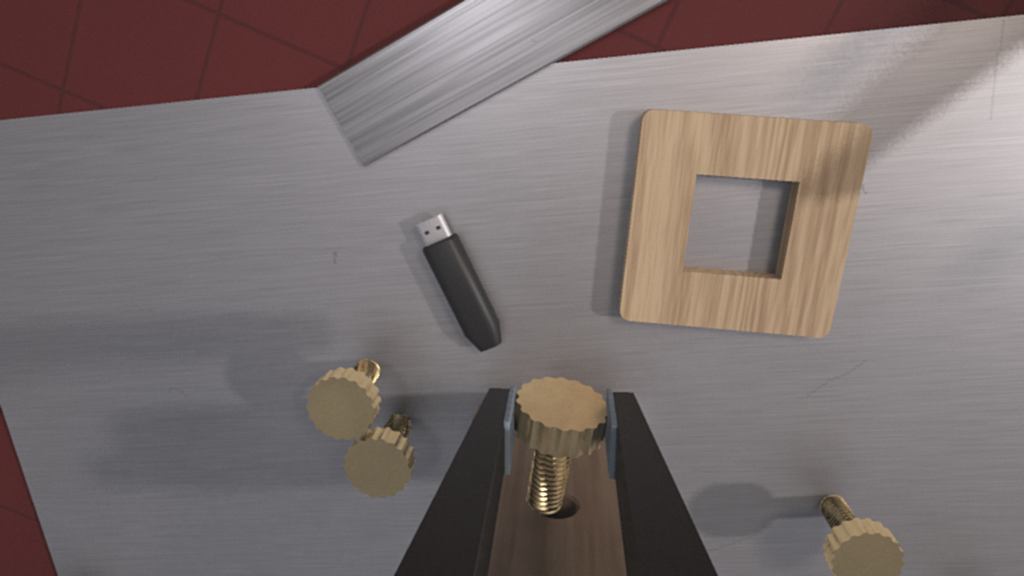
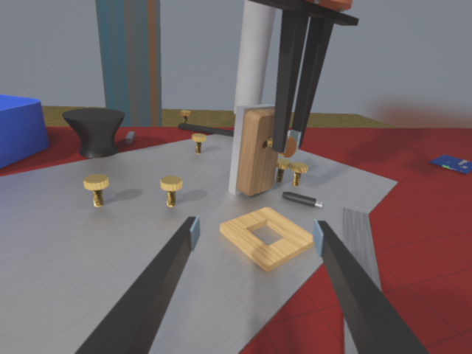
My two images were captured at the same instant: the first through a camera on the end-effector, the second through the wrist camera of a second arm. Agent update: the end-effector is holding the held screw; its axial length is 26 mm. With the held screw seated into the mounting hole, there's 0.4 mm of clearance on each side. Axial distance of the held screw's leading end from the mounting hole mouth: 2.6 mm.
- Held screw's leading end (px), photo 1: (543, 502)
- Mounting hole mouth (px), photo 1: (557, 505)
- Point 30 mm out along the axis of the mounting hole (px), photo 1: (559, 382)
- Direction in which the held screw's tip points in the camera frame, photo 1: [-0.13, 0.90, 0.41]
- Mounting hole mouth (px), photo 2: (265, 145)
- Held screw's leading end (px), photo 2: (270, 142)
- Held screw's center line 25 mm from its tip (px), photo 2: (288, 147)
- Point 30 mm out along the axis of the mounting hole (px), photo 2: (290, 154)
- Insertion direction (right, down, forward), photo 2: [-0.68, -0.36, 0.64]
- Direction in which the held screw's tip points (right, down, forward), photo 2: [-0.57, -0.28, 0.77]
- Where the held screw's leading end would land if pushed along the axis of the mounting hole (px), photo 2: (268, 141)
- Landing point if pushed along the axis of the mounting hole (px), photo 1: (543, 512)
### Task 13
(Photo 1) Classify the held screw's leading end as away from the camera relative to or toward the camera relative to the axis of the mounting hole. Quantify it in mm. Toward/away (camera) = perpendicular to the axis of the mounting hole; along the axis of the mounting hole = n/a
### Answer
Toward, 3.0 mm
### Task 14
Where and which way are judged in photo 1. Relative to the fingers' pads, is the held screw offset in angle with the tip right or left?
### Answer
Left
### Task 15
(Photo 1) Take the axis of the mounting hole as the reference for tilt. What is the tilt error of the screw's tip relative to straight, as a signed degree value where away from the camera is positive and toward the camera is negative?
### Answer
+7°
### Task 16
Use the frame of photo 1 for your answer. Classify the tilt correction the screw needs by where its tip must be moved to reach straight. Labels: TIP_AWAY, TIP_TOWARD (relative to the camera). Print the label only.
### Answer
TIP_TOWARD
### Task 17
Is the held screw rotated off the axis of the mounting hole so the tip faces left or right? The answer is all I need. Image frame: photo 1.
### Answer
Left
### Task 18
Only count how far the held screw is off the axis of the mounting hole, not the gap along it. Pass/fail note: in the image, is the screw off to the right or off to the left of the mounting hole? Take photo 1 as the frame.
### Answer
Off to the left
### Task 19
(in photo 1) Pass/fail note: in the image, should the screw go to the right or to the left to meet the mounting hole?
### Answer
To the right
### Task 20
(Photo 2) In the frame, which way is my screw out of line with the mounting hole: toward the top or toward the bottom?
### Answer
top
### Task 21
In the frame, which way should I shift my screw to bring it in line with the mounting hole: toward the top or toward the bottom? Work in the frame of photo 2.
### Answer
bottom
